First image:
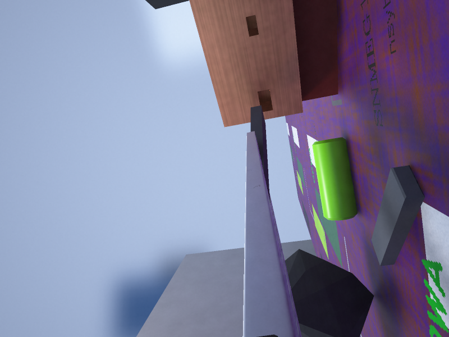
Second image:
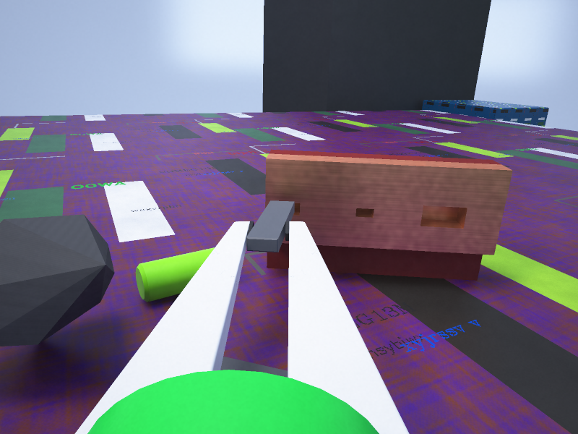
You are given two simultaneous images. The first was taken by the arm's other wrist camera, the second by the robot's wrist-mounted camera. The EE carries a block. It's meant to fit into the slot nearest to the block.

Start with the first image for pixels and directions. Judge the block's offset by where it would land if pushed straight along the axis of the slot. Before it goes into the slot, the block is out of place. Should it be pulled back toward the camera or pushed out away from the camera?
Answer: Pulled back
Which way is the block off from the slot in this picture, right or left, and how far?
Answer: Left, 5.6 mm
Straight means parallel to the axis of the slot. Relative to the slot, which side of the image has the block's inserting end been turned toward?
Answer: Right
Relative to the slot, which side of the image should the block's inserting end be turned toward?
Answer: Left
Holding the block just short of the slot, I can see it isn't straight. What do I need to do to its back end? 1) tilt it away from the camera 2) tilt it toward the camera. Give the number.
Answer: 2
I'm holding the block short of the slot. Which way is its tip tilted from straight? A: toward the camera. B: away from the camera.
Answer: A
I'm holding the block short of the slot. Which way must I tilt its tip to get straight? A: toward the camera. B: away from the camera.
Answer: B
